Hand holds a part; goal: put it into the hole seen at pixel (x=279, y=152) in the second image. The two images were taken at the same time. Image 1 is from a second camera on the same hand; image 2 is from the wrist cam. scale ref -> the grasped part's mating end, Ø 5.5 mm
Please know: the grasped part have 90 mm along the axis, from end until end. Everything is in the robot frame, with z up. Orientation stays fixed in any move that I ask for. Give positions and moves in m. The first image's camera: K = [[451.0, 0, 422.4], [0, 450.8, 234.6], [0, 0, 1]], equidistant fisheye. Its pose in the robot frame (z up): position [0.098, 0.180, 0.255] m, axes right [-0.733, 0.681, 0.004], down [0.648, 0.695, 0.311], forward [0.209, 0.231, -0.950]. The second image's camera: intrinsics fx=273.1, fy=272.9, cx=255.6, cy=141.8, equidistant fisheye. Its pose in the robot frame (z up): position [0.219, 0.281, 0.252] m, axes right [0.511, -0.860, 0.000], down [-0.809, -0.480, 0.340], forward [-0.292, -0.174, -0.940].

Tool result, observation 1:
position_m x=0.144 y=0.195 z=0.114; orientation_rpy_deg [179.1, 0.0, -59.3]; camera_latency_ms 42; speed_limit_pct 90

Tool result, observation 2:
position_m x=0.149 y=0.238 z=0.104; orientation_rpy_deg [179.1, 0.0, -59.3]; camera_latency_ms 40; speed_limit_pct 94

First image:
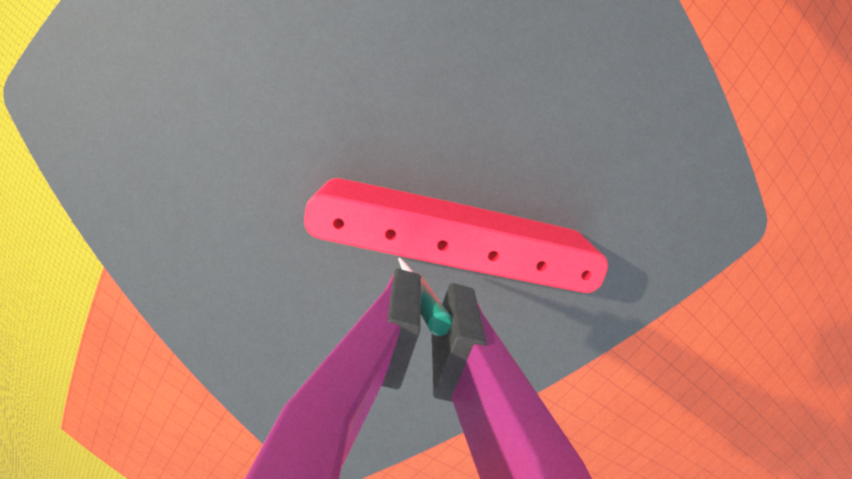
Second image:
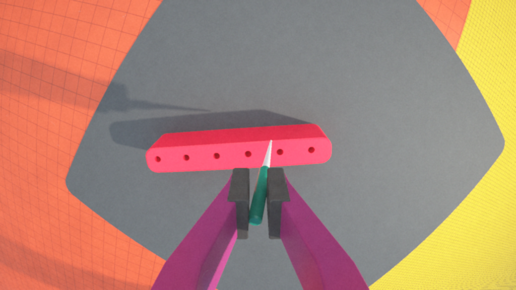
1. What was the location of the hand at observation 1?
x=0.144 y=0.195 z=0.114
